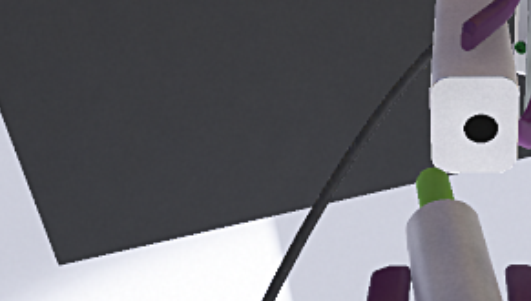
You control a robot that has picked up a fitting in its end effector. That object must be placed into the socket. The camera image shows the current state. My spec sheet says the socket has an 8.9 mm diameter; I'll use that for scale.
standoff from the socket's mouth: 16.9 mm
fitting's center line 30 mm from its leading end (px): [453, 279]
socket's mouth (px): [481, 128]
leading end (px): [431, 178]
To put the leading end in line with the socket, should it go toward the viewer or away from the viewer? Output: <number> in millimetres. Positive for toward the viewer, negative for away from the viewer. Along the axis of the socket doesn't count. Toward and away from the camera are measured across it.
2.0
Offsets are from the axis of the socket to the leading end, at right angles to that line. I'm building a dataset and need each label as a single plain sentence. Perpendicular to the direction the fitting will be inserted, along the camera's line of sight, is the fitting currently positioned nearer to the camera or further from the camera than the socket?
It is positioned further from the camera.
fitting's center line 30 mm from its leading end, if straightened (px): [426, 280]
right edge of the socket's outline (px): [498, 128]
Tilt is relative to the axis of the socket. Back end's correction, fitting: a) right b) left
b
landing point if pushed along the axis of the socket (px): [433, 135]
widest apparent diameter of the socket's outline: 35 px
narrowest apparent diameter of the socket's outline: 29 px
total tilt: 10 deg
